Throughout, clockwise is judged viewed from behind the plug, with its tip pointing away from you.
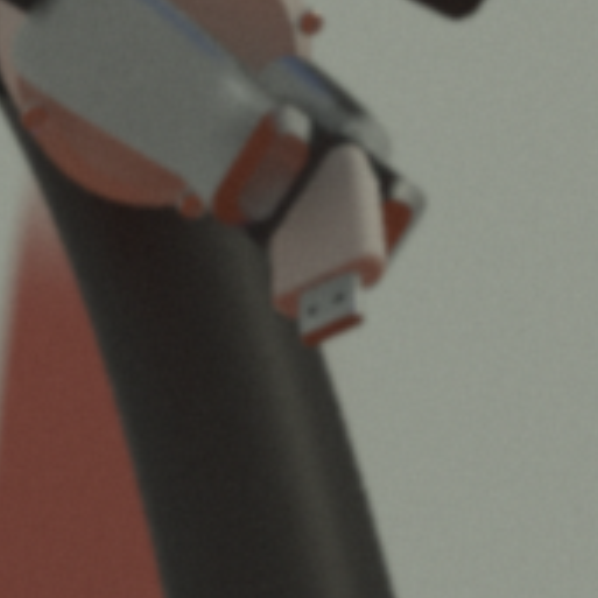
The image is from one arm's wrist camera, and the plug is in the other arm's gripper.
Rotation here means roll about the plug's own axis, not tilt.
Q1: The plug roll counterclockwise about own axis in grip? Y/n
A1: yes
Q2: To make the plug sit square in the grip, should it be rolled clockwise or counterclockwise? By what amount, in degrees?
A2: clockwise, 18 degrees
